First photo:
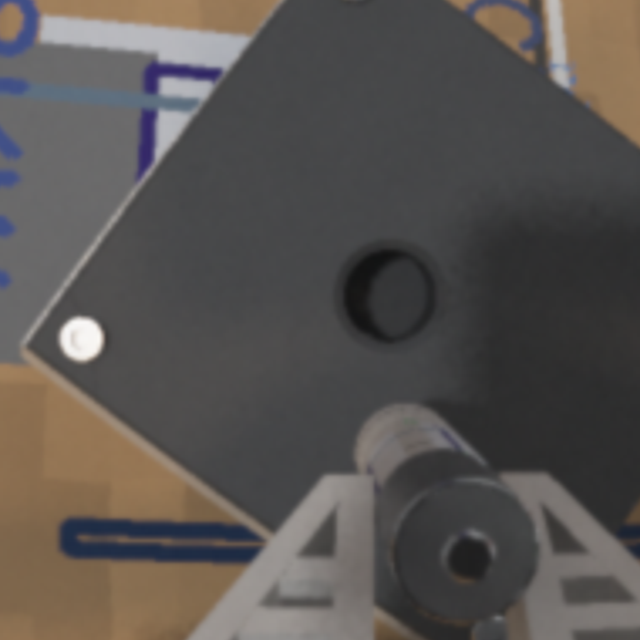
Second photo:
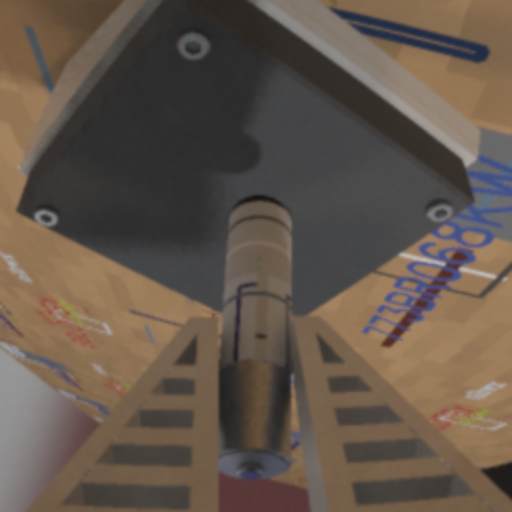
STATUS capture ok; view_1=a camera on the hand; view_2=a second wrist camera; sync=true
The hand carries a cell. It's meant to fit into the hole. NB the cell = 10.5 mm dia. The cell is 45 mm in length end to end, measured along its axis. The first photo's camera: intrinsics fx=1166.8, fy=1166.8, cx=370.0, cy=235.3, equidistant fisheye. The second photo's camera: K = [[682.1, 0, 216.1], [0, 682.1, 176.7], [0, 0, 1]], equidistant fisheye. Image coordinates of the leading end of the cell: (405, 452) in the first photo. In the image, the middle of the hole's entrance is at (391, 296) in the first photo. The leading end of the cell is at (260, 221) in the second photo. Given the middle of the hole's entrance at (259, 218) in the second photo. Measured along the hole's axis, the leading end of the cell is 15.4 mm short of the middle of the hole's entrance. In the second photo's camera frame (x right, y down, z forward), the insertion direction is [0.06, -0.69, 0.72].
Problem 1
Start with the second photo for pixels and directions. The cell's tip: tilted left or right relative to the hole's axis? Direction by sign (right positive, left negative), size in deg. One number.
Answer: 0
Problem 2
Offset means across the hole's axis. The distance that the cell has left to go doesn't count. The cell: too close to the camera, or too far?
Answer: Too close
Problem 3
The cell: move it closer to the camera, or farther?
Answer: Farther
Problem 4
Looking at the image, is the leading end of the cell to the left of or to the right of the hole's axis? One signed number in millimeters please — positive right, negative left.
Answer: 0.2
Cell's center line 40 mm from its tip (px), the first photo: (458, 540)
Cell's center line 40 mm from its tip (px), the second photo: (252, 439)
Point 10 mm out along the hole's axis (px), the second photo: (258, 256)
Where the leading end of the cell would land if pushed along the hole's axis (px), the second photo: (261, 159)
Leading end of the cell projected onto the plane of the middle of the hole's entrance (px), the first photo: (393, 432)
